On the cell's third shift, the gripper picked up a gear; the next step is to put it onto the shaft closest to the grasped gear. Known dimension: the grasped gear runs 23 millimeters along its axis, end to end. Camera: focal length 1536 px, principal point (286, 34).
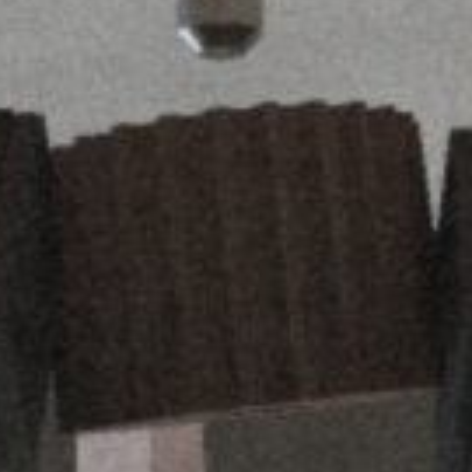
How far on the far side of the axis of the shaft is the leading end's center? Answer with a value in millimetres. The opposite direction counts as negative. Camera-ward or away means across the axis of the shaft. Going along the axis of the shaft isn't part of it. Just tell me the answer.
5

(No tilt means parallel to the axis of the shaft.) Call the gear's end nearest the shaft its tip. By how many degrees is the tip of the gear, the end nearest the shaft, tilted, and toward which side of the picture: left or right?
5° to the left

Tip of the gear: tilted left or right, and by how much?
Left by 5°

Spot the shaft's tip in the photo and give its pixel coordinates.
(220, 54)

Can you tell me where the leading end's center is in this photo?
(229, 146)

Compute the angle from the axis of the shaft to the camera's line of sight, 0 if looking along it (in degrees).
74°

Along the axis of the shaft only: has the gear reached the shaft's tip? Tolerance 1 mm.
no

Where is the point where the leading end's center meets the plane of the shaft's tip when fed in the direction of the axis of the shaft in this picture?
(227, 70)

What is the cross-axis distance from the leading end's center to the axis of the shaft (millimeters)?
5 mm
